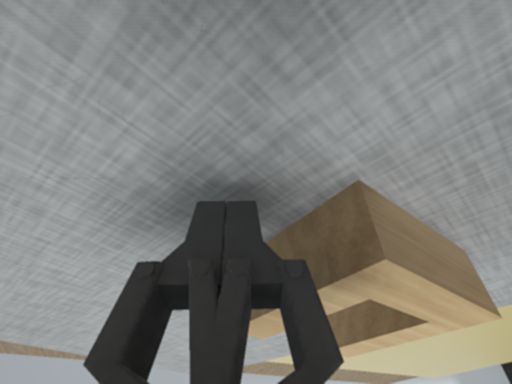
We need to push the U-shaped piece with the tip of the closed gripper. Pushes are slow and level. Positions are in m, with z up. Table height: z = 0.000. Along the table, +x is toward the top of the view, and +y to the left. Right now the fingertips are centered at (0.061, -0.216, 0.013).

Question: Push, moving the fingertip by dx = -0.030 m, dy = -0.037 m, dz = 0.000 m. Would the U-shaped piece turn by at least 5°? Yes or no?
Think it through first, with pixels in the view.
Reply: The push goes from (228, 217) to (317, 258).
In the view, it goes mostly right.
The center of mass is at (362, 284). Projected to the push's height, it's at (360, 276).
The push's line passes through the center of mass.
Pushing right, through the center of mass, slides it with almost no turn.
Answer: No

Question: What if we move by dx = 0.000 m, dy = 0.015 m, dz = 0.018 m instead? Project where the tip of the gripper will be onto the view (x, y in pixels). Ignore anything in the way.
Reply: (179, 261)

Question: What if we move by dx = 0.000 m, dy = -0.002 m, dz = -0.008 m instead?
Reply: (235, 200)

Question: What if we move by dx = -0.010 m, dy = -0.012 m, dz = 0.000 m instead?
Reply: (262, 233)

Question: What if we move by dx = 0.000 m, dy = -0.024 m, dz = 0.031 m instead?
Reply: (303, 301)
